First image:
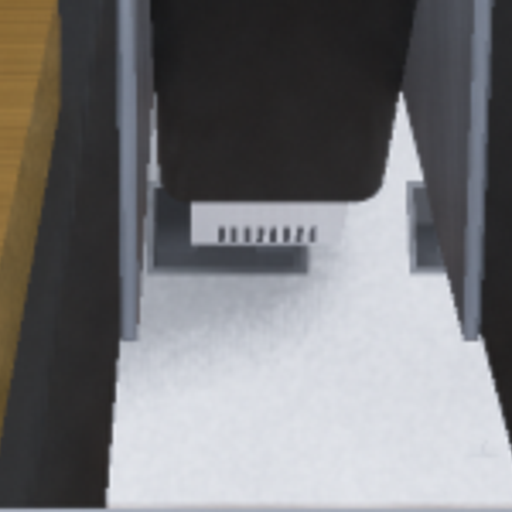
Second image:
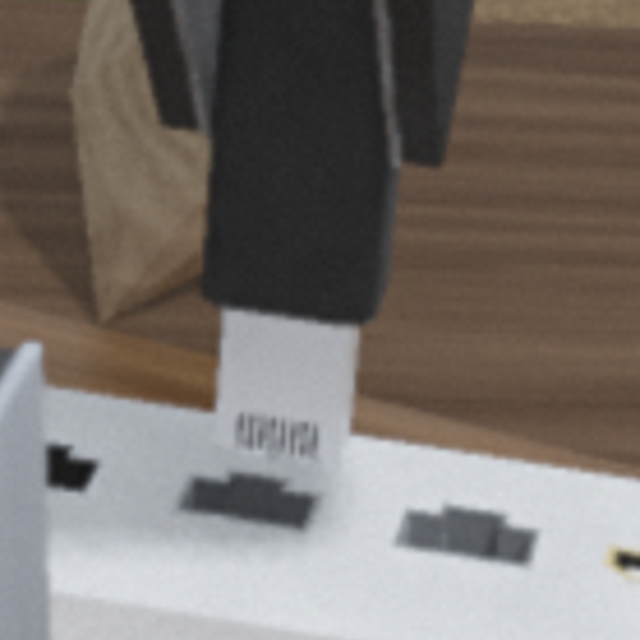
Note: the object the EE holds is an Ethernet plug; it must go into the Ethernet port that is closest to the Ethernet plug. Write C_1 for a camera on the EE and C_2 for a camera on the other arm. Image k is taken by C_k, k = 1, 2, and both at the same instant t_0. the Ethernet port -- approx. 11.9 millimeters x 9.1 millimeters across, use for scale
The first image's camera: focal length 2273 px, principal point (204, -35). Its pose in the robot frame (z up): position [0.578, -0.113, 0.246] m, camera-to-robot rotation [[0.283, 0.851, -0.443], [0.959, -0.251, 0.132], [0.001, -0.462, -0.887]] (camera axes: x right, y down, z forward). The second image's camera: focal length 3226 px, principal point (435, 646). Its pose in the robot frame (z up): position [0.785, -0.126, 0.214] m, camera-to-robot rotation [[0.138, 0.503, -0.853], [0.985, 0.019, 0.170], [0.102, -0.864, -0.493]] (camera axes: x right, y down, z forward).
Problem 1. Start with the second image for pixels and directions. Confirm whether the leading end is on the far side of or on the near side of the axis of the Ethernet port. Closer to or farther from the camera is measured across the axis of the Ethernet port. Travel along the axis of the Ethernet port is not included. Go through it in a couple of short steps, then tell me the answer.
The second image: leading end at (282, 442), Ethernet port at (248, 502)
The first image: leading end at (265, 204), Ethernet port at (227, 227)
Let g be the gap along the axis, d the offset away from the second image's camera, and s the offset to the right in the second image
s ≈ 2.7 mm
In the second image it looks 5.9 mm out along the axis: 0.89 g + 0.46 d = 5.9
In the first image it looks 1.8 mm out along the axis: 0.36 g + 0.92 d + 0.17 s = 1.8
Solving: g = 7.4 mm, d = -1.4 mm
=> near side

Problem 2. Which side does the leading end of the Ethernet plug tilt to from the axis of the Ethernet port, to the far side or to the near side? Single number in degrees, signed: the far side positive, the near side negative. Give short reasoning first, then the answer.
If it were straight, the Ethernet plug would be seen about 64° from end-on
It's seen about 64° from end-on
Its top leans 64 - 64 = 0°
=> 0
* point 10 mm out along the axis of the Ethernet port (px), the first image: (228, 180)
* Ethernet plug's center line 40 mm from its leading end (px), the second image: (317, 29)
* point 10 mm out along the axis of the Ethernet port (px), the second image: (256, 407)
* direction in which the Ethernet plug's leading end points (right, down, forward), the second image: [-0.10, 0.86, 0.49]
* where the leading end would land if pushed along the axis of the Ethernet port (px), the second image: (276, 512)
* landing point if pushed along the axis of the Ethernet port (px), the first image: (263, 238)

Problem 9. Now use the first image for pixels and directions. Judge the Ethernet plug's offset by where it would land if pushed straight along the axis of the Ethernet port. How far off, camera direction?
0.8 mm too close to the camera.

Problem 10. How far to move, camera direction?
0.8 mm away from the camera.
